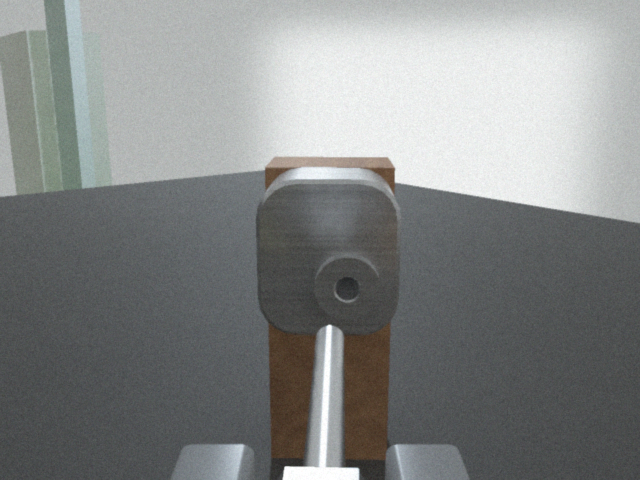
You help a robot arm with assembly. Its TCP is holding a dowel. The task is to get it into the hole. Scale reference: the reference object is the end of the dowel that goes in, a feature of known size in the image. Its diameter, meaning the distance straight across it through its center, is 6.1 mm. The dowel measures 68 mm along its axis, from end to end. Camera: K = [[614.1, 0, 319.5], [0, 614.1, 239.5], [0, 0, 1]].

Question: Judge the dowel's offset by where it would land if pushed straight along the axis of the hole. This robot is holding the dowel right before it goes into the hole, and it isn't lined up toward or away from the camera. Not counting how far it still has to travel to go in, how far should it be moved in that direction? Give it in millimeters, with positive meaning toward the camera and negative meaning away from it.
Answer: -3 mm
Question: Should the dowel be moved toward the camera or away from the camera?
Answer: away from the camera
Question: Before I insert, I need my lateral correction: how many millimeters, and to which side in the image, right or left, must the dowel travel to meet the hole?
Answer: 4 mm, right
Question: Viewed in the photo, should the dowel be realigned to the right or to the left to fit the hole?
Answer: Right
